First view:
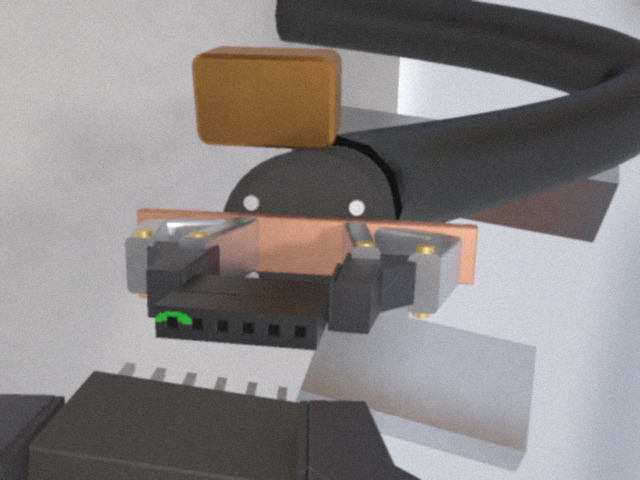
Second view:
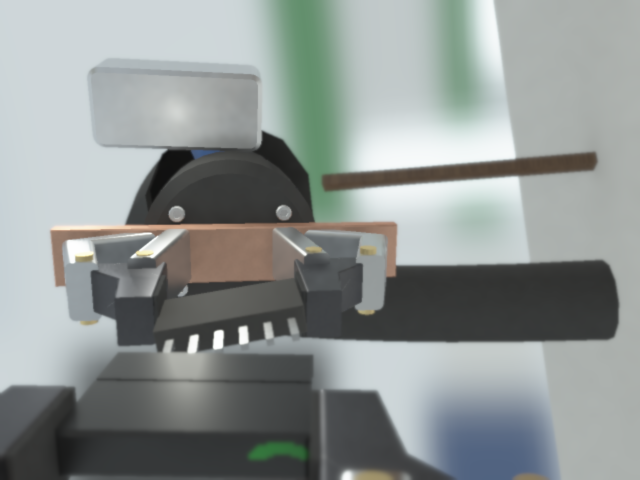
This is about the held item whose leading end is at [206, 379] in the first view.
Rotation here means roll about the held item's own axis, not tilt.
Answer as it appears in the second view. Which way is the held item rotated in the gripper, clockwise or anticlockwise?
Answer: Anticlockwise
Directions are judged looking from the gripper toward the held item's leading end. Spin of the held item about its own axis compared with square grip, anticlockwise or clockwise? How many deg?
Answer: Clockwise, 8 degrees
